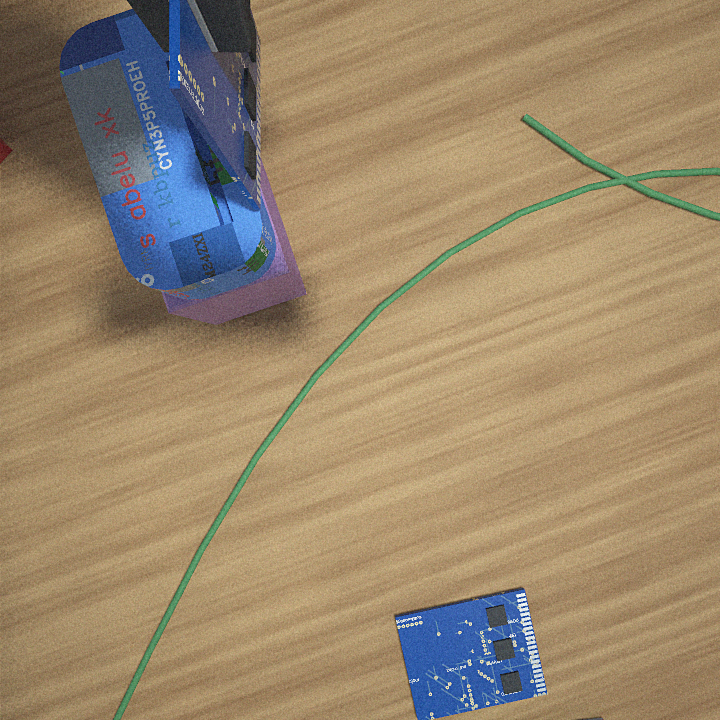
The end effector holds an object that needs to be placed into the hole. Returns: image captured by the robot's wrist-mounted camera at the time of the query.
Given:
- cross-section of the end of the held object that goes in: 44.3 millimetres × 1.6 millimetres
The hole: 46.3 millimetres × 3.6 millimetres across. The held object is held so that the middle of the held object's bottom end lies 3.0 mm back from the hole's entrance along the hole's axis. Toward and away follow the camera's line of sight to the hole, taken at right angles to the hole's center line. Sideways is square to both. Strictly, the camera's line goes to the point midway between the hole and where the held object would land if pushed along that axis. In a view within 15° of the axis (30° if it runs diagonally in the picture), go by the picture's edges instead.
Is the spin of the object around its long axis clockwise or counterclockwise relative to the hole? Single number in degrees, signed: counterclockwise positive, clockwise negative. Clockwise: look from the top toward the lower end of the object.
-19
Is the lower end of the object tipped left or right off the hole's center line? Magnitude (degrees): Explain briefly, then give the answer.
Lower end at [257, 124]
20 mm back along its center line: [237, 78]
If it were straight, that would be at [237, 78]
The difference has a component of 0.0 px left
At about 4.6 px/mm, that's 0.0 / 4.6 = 0.0 mm
Its top leans asin(0.0 / 20) = 0° that way
Answer: 0°
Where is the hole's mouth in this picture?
[199, 141]
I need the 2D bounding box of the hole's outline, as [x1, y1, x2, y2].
[165, 57, 233, 226]
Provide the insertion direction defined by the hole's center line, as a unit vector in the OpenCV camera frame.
[0.00, 0.00, 1.00]
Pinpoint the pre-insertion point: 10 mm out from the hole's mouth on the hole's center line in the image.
[185, 122]
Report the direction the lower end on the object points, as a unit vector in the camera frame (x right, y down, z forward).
[0.00, 0.00, 1.00]
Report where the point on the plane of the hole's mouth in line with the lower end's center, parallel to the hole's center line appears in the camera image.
[259, 130]
